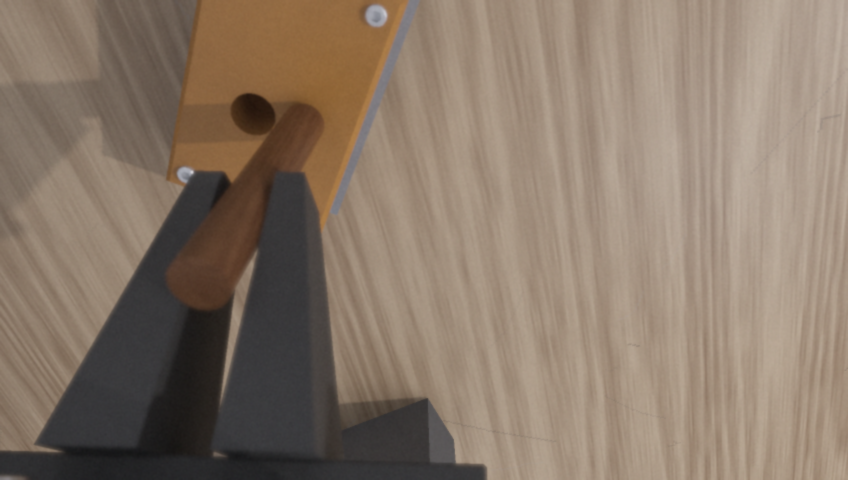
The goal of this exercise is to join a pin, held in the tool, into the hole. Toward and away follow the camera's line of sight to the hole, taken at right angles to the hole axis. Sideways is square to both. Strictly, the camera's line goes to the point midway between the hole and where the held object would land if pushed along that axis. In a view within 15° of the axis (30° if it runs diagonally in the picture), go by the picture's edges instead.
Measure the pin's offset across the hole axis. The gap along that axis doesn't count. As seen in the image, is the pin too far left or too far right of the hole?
Too far right
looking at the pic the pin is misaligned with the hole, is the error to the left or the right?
to the right
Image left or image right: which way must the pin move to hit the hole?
Image left
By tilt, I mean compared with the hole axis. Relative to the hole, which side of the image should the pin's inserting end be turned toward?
Left
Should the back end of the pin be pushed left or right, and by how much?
Right, 3°
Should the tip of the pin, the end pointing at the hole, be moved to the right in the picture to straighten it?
No
